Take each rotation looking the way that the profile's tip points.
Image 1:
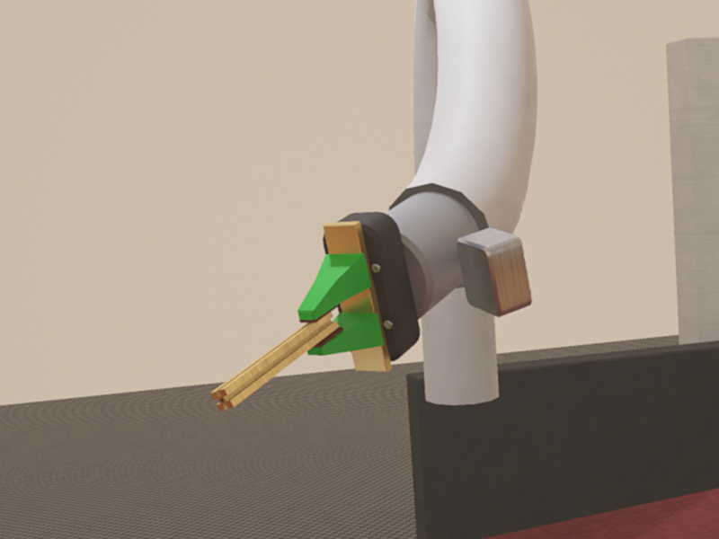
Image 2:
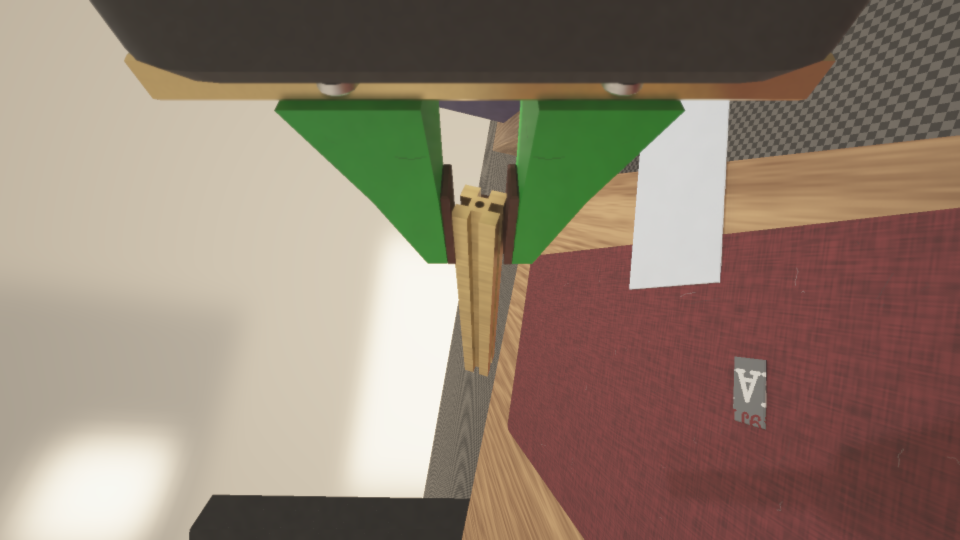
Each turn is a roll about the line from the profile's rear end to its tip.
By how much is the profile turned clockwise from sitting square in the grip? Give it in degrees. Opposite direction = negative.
17
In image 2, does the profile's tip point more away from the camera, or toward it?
Away
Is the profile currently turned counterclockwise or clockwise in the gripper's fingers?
Clockwise
